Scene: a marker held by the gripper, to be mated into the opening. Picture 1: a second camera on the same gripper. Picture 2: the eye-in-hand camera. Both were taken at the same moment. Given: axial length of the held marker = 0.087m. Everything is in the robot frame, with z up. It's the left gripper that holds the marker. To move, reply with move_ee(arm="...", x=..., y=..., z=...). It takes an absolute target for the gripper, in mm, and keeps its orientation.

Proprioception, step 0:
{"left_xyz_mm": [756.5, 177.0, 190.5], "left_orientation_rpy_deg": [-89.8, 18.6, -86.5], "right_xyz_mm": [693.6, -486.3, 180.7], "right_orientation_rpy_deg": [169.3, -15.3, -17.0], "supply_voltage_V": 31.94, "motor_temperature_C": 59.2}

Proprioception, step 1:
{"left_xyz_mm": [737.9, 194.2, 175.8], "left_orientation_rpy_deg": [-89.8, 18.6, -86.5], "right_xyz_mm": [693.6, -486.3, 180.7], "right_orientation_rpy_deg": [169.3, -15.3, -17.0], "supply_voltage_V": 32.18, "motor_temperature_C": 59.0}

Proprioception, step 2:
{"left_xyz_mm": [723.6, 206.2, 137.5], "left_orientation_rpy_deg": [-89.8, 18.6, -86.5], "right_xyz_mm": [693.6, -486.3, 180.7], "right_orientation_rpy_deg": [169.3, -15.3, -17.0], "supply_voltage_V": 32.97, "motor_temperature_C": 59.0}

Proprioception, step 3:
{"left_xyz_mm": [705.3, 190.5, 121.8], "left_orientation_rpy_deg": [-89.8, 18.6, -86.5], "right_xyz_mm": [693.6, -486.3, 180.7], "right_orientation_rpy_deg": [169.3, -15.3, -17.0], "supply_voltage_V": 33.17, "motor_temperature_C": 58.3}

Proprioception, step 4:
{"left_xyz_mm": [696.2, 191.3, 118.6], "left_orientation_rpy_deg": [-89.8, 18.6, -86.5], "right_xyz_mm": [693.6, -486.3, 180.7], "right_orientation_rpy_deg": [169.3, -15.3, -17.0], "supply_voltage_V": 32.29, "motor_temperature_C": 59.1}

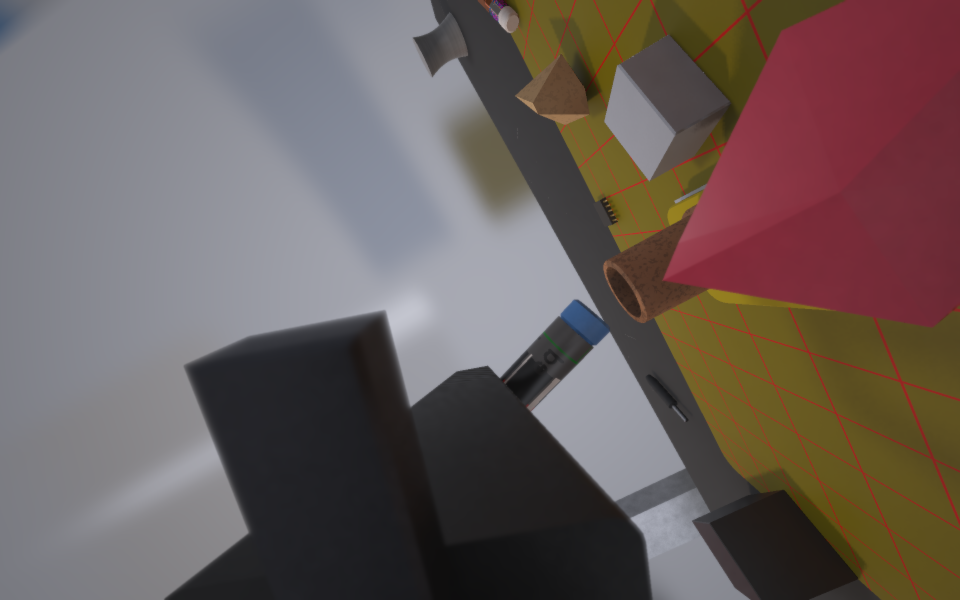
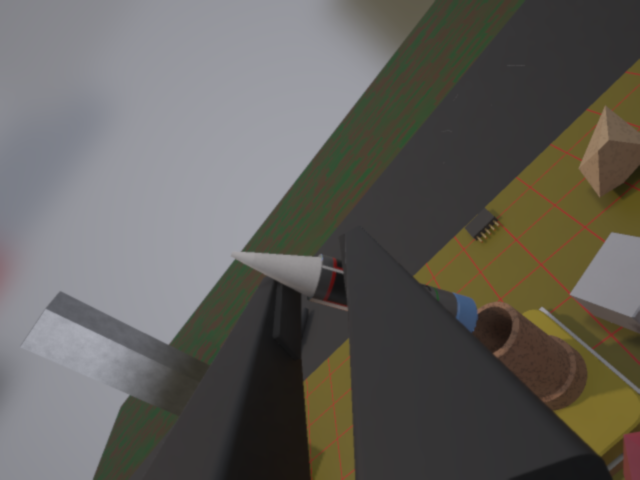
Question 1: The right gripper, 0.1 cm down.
move_ee(arm="right", x=693.6, y=-486.3, z=179.7)
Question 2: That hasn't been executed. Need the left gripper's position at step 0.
[756.5, 177.0, 190.5]
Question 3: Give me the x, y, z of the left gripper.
[696.2, 191.3, 118.6]
